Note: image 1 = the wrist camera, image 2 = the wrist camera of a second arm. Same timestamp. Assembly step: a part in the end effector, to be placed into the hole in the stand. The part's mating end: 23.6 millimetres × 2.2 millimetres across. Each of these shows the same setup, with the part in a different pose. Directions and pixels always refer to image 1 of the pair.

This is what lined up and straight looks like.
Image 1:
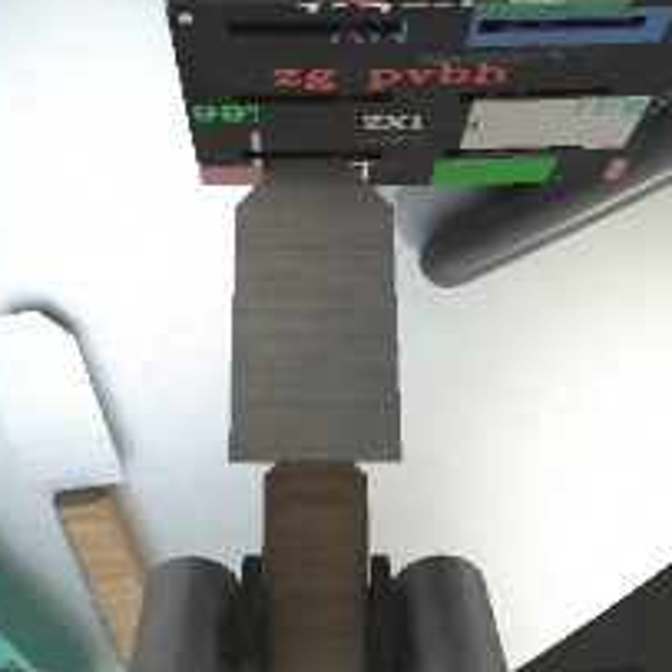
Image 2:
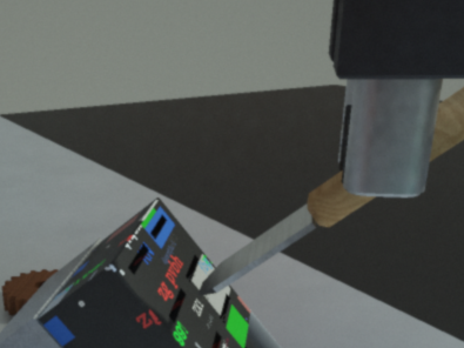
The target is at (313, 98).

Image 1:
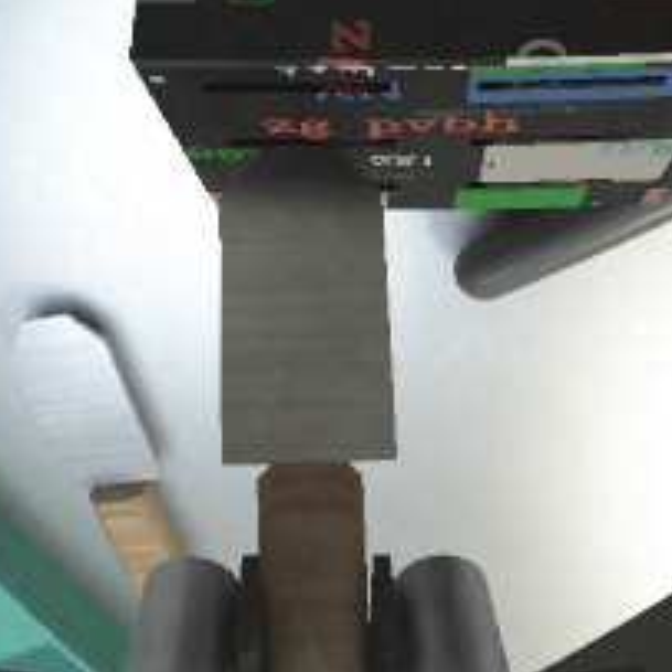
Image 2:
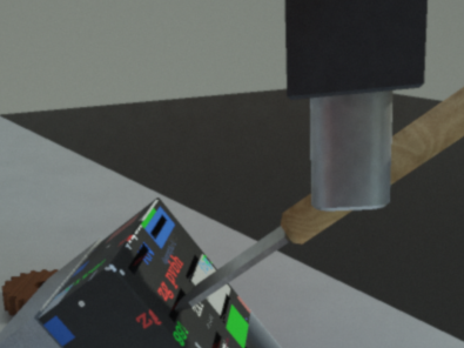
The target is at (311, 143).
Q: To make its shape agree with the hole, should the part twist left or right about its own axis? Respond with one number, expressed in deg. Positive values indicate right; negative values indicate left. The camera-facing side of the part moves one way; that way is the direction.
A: -5
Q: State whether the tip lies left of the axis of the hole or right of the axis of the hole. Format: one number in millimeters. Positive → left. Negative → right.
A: +2
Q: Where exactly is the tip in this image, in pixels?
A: (299, 146)
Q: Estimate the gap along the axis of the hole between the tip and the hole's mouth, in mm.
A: 0 mm

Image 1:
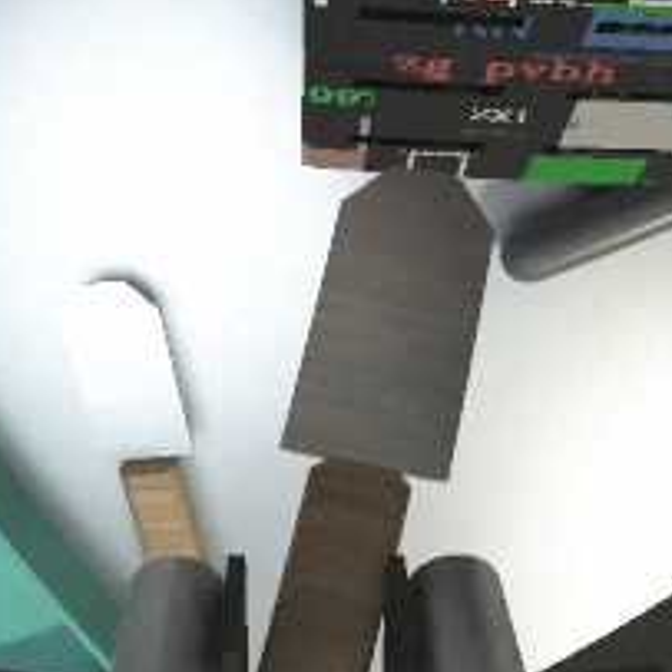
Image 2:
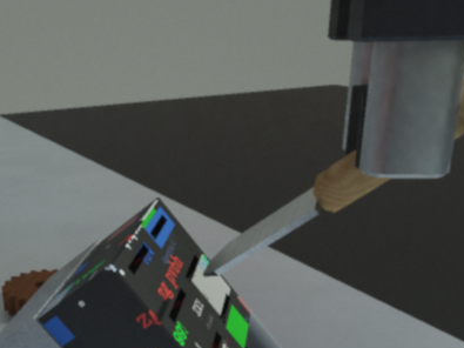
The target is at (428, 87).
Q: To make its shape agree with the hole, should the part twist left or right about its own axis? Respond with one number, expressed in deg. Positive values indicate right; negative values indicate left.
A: 0
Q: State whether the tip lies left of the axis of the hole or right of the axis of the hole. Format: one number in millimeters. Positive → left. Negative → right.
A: 0
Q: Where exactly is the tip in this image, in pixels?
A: (426, 171)
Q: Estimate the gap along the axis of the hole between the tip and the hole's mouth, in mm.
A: 17 mm

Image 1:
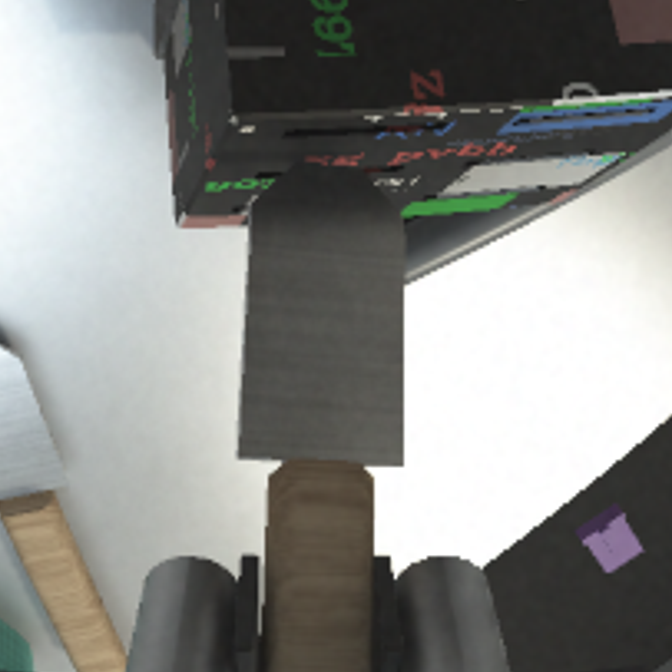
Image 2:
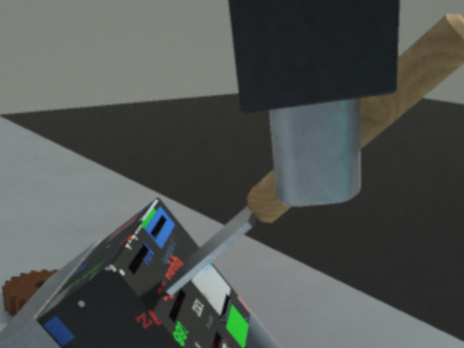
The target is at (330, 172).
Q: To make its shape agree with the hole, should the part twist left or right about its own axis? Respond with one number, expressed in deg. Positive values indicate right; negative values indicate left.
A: 0
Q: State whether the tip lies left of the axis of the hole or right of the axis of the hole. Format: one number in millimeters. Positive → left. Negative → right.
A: 0
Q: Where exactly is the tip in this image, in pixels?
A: (328, 165)
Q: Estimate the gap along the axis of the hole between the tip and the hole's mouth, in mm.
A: 1 mm

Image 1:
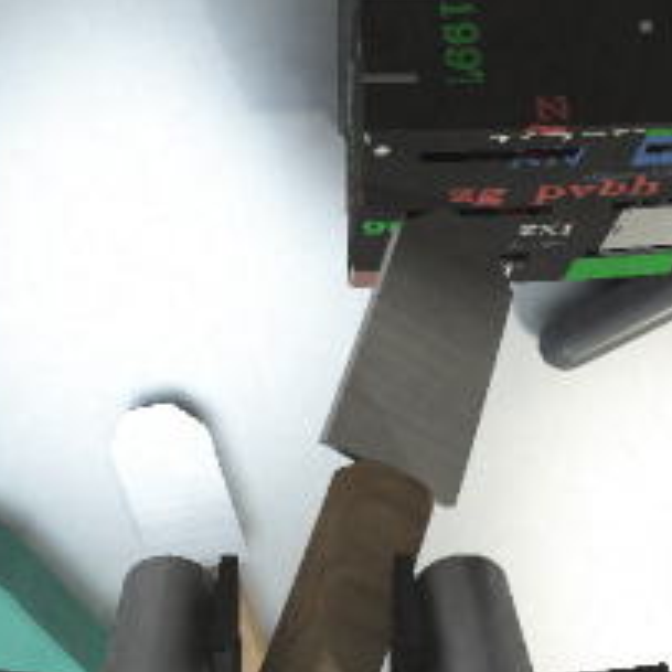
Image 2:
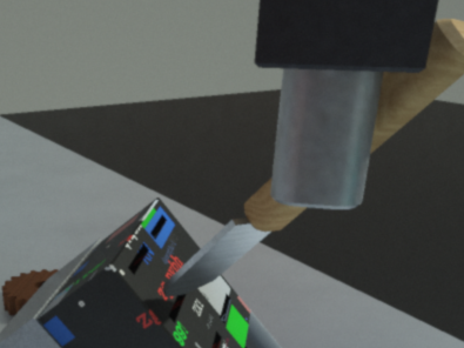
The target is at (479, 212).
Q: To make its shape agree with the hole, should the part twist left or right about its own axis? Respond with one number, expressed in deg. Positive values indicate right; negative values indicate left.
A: -31
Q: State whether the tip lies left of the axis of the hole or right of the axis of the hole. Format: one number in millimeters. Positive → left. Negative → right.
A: +2
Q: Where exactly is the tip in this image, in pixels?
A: (466, 222)
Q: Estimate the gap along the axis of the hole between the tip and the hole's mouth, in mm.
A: 3 mm

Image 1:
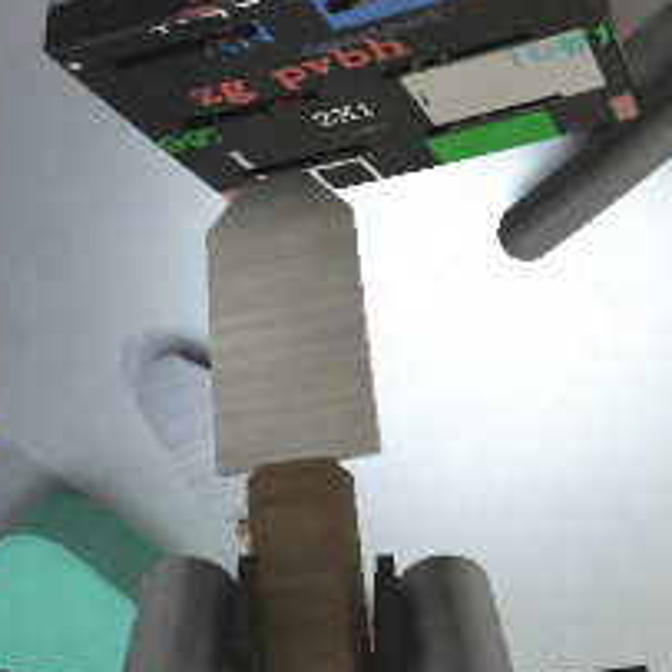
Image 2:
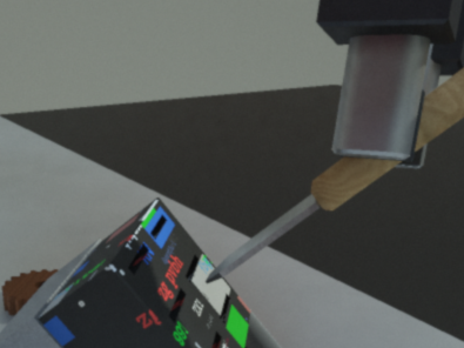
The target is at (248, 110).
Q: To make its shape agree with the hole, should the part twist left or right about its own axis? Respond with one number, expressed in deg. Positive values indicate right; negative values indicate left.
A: -6
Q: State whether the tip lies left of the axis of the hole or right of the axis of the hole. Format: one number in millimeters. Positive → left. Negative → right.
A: -4
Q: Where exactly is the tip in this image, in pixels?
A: (275, 177)
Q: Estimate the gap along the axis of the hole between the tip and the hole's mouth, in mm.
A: 14 mm
